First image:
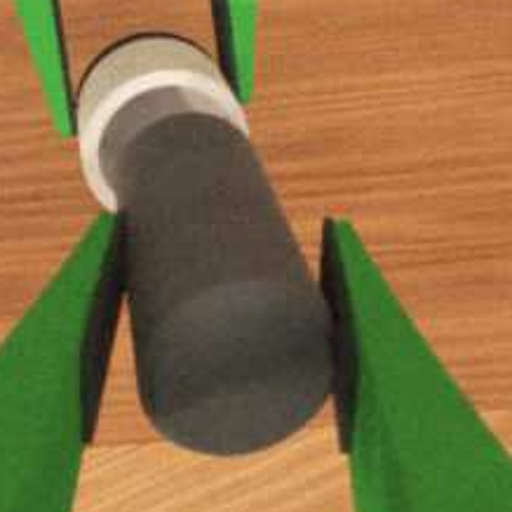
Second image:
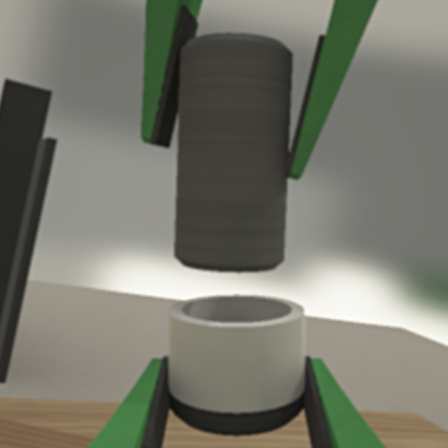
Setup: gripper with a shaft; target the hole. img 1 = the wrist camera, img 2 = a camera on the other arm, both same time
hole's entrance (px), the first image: x=167, y=149
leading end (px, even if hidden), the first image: x=186, y=174
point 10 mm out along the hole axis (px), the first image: x=175, y=173
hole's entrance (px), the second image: x=236, y=308
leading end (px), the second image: x=228, y=265
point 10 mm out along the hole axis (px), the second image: x=236, y=268
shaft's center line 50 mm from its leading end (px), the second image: x=236, y=63
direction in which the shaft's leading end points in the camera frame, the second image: [-0.04, 1.00, 0.04]
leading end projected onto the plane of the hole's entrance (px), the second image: x=228, y=308
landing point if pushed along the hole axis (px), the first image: x=177, y=148
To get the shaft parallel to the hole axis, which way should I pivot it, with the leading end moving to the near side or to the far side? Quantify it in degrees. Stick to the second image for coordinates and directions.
far side, 1°
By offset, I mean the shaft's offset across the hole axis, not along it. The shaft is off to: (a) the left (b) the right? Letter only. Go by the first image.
b
